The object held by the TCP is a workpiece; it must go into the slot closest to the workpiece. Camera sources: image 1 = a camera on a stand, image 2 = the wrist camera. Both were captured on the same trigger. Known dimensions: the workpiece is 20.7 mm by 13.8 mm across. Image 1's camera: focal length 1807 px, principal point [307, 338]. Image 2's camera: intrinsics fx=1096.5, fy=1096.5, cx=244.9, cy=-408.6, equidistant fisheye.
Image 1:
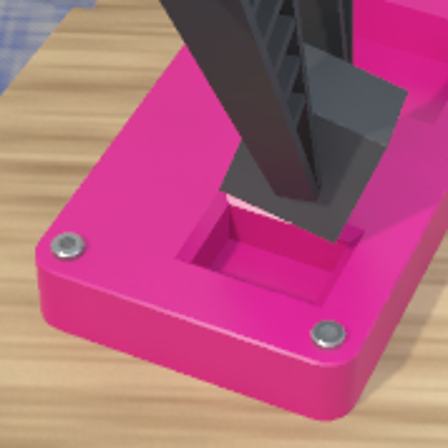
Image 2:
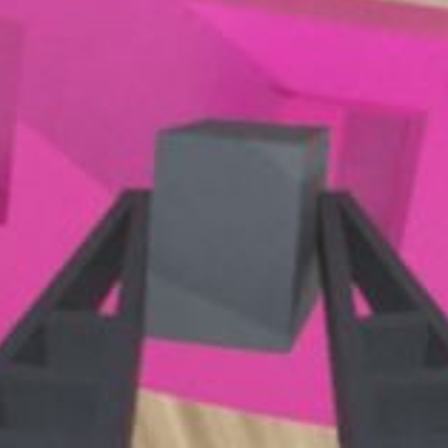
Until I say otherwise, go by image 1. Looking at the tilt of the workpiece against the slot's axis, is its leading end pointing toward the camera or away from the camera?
Away
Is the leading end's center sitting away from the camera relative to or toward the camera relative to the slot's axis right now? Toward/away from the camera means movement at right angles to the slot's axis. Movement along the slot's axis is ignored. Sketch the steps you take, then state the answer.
Image 1: leading end at [288, 189], slot at [270, 244]
Image 2: leading end at [264, 209], slot at [328, 196]
Let g be the gap along the axis, d the offset away from image 1's camera, and s the offset to the right in image 1
s ≈ 2.6 mm
In image 1 it looks 9.0 mm out along the axis: 0.7 g + 0.72 d = 9.0
In image 2 it looks -6.5 mm across the axis (right is positive): -0.9 d - 0.44 s = -6.5
Solving: g = 6.7 mm, d = 6.0 mm
Answer: Away
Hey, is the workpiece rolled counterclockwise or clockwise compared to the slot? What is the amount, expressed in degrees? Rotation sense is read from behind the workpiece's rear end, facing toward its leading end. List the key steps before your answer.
Across its leading end, its midline runs from [230, 163] to [345, 216]
Matched to the slot, that would run from [233, 158] to [343, 221]
So it's rolled about 7° counterclockwise
Answer: Counterclockwise, 7°
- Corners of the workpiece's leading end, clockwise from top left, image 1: [243, 136], [356, 188], [334, 244], [218, 190]
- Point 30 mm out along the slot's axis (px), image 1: [275, 106]
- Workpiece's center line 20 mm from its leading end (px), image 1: [328, 108]
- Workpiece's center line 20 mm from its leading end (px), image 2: [230, 237]
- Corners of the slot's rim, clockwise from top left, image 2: [278, 102], [408, 123], [376, 284], [252, 262]
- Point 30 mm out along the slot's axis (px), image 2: [293, 323]
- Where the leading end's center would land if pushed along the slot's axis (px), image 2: [273, 186]
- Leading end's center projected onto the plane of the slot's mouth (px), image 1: [287, 219]
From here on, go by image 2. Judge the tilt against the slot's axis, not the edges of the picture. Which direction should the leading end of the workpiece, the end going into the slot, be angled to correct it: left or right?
left
